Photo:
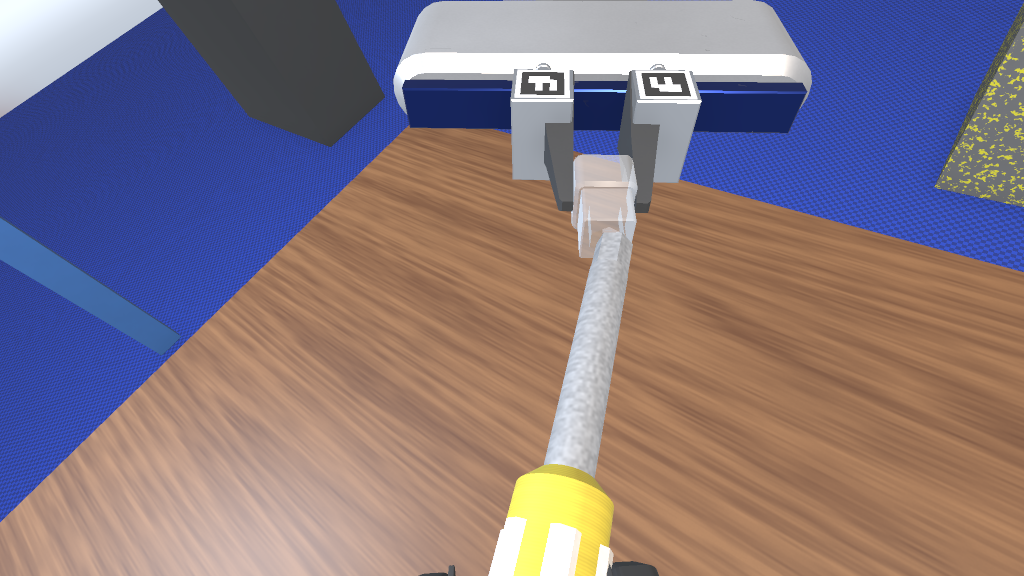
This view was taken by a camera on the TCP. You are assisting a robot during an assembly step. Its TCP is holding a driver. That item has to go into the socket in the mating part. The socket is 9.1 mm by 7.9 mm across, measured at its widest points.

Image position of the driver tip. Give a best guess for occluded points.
[614, 242]
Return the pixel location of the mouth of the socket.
[606, 240]
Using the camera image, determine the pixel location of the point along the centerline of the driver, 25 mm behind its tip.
[598, 324]
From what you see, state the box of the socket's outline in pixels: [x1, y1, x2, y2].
[589, 227, 623, 252]
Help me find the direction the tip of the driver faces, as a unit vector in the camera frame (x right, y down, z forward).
[0.27, -0.73, 0.63]
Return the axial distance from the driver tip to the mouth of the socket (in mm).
3.9
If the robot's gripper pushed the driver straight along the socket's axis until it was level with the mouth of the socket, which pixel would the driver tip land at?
[613, 231]
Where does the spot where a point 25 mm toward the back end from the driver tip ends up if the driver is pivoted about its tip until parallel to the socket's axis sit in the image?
[624, 330]
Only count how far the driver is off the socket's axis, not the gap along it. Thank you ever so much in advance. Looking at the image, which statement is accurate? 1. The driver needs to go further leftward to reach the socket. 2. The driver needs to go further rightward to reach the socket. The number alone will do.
1
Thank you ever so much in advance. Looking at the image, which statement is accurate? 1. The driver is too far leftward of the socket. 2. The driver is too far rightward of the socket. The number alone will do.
2
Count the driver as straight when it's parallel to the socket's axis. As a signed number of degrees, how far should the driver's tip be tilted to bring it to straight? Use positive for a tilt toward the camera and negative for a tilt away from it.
+4.8°
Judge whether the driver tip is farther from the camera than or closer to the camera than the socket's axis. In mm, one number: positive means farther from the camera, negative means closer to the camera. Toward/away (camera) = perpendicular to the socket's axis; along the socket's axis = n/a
-2.8
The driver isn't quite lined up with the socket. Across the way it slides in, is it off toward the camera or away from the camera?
toward
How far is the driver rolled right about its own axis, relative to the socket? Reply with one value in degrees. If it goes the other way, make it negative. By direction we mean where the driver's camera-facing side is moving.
+17.1
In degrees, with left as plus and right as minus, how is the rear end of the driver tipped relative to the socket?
+11.8°
